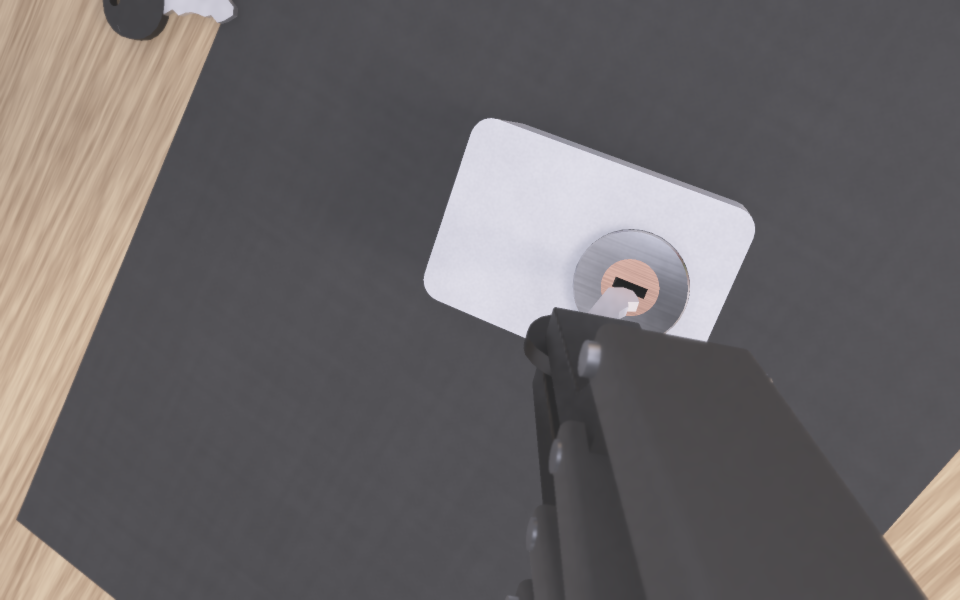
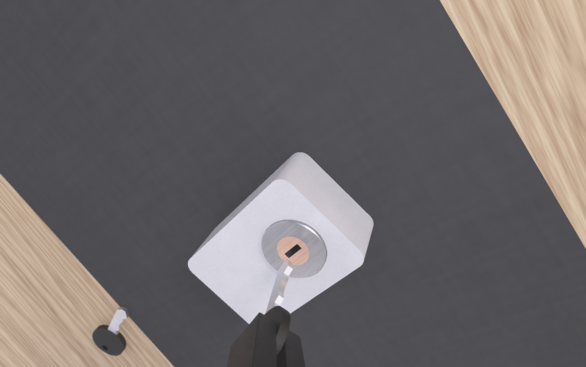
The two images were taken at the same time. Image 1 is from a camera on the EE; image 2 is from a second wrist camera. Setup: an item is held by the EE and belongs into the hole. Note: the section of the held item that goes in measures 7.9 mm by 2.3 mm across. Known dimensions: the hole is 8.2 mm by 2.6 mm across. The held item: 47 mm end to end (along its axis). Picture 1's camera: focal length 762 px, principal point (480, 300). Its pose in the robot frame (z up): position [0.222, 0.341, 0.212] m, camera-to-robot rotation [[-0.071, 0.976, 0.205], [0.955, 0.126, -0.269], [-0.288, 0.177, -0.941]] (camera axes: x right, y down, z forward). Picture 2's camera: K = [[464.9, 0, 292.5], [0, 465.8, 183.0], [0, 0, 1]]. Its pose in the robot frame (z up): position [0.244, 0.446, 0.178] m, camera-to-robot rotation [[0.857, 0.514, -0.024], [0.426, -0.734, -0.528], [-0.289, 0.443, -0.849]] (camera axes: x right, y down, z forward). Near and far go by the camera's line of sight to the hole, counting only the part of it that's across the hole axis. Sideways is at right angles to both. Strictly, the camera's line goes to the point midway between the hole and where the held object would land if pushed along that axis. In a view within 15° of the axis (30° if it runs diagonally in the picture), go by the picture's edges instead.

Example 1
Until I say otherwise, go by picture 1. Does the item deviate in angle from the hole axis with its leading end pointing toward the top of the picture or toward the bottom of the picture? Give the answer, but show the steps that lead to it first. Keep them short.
Leading end at (626, 293)
10 mm back along its center line: (616, 307)
If it were straight, that would be at (621, 301)
The difference has a component of 6.5 px toward the bottom of the picture
At about 4.49 px/mm, that's 6.5 / 4.49 = 1.4 mm
Its tail end leans asin(1.4 / 10) = 8° that way, so its leading end points toward the top of the picture
Answer: up
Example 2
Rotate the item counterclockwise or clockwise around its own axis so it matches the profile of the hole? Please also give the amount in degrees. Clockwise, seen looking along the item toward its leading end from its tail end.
4° clockwise
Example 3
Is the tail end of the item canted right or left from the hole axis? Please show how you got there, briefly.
Leading end at (626, 293)
10 mm back along its center line: (616, 307)
If it were straight, that would be at (621, 301)
The difference has a component of 5.2 px left
At about 4.62 px/mm, that's 5.2 / 4.62 = 1.1 mm
Its tail end leans asin(1.1 / 10) = 6° that way, so its leading end points right
Answer: left
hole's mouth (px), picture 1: (629, 287)
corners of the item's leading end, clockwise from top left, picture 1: (623, 287), (632, 290), (630, 299), (620, 296)
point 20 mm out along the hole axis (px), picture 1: (620, 302)
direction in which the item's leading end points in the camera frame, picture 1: [0.39, -0.31, 0.87]
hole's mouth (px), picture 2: (292, 251)
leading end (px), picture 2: (287, 262)
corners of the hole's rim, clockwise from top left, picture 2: (284, 253), (297, 243), (301, 248), (288, 258)
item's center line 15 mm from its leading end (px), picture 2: (279, 291)
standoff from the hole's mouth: 7.7 mm
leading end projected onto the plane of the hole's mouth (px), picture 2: (293, 251)
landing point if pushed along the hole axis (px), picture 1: (630, 288)
